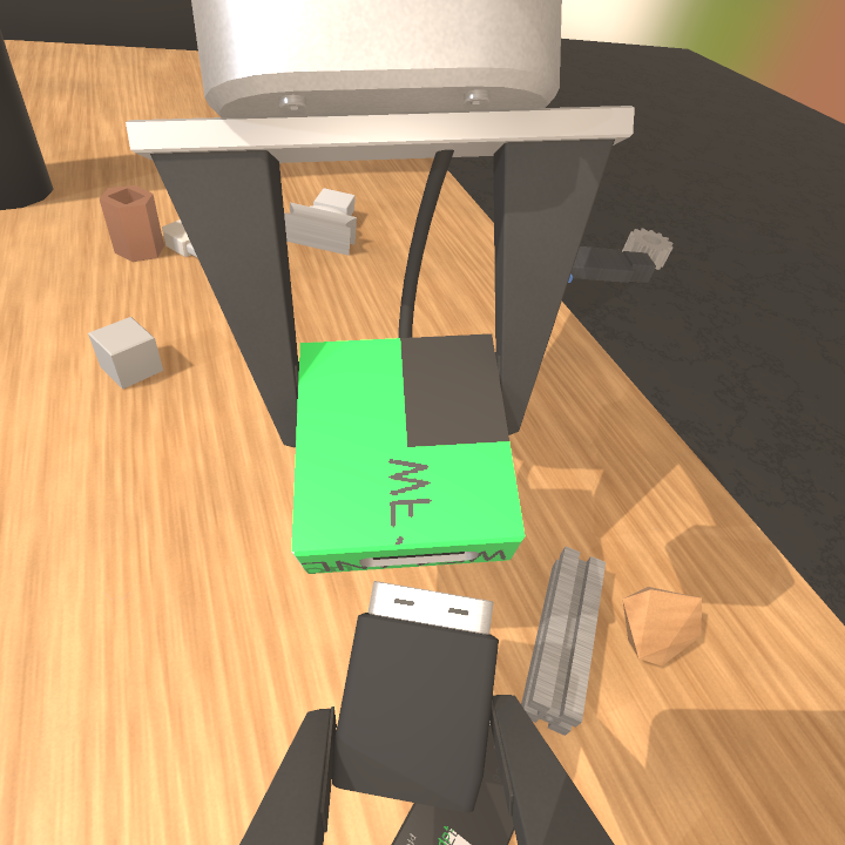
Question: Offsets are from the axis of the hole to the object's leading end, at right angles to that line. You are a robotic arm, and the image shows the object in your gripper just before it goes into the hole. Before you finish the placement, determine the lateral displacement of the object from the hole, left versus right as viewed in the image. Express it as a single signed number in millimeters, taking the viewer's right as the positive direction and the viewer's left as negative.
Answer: +2.6 mm
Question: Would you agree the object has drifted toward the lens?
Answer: Yes
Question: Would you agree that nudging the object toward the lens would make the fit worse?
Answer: Yes
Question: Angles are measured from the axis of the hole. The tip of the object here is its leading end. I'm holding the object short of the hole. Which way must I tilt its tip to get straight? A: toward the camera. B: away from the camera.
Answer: B
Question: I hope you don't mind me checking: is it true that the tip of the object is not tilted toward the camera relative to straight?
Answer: No
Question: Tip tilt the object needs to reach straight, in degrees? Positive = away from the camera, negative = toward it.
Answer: +10°
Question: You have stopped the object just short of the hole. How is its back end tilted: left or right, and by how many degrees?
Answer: Left, 14°
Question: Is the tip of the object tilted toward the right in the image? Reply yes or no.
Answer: yes
